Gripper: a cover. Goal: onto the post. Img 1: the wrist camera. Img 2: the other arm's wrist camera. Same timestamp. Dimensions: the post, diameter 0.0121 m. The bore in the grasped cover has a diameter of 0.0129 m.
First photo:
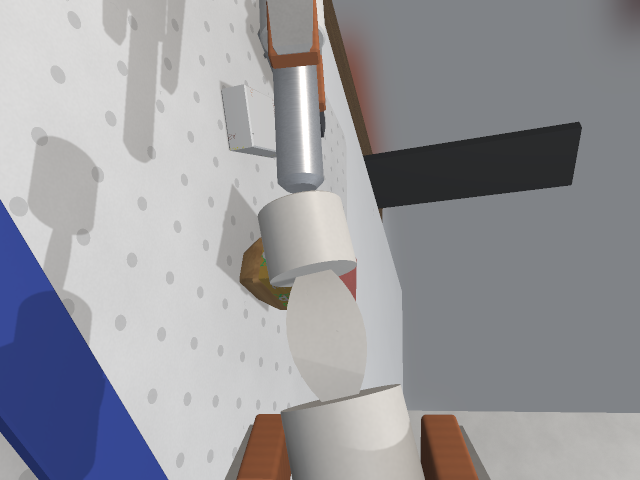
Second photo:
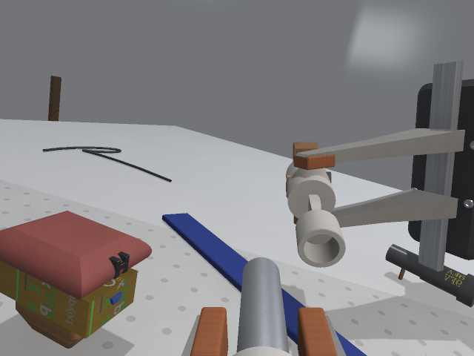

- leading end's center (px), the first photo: (299, 208)
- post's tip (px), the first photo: (301, 188)
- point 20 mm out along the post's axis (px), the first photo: (305, 264)
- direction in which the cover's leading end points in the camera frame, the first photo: [-0.21, -0.93, 0.29]
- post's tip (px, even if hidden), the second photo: (261, 270)
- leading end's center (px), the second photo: (321, 249)
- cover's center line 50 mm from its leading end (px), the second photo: (309, 189)
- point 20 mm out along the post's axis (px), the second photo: (260, 244)
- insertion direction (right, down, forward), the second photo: [-0.06, 0.25, -0.97]
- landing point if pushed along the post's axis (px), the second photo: (328, 266)
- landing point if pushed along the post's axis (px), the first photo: (296, 152)
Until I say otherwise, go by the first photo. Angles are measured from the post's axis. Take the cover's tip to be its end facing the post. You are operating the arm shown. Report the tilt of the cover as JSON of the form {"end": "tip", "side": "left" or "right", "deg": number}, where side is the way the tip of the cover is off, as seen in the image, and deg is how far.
{"end": "tip", "side": "left", "deg": 9}
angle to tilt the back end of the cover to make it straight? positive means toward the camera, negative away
-4°
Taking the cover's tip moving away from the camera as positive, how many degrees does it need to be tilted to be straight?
-4°
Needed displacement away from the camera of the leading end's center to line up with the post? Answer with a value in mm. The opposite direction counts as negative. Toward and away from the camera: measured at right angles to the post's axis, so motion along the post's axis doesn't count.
22.4
